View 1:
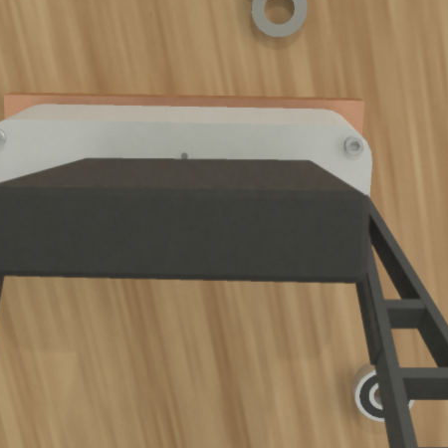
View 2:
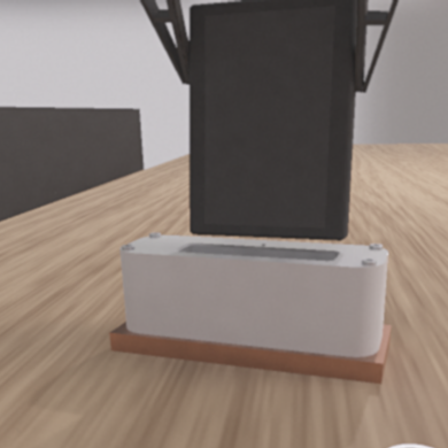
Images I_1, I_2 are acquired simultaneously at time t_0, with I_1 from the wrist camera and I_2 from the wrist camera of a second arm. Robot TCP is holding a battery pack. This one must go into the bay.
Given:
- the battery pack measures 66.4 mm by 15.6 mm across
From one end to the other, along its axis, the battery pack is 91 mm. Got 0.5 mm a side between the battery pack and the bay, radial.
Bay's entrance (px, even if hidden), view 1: (184, 196)
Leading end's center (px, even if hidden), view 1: (196, 185)
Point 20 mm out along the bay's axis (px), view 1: (179, 214)
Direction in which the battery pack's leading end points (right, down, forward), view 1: [0.07, -0.12, 0.99]
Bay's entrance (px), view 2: (255, 251)
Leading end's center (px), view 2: (267, 236)
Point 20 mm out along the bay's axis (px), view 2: (255, 203)
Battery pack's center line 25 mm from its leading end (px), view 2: (268, 176)
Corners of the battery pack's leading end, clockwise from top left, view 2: (191, 234), (202, 233), (345, 238), (341, 241)
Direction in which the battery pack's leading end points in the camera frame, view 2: [-0.02, 0.98, 0.21]
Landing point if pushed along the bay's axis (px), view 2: (267, 249)
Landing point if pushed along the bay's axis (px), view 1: (197, 181)

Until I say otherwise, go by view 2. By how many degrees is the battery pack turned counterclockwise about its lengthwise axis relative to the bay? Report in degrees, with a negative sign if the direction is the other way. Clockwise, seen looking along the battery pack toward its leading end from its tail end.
1

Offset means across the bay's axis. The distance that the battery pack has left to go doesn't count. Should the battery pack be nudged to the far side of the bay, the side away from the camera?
No

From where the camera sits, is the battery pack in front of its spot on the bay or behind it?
behind

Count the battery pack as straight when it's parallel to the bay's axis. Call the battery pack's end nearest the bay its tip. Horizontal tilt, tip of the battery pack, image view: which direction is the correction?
Right

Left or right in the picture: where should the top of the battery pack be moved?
Left

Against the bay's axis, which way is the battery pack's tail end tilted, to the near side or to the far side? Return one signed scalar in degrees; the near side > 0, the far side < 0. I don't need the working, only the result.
-7

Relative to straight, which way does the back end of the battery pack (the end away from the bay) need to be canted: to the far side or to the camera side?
Camera side

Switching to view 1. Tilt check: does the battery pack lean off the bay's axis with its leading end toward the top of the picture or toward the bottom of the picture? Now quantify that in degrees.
8° down
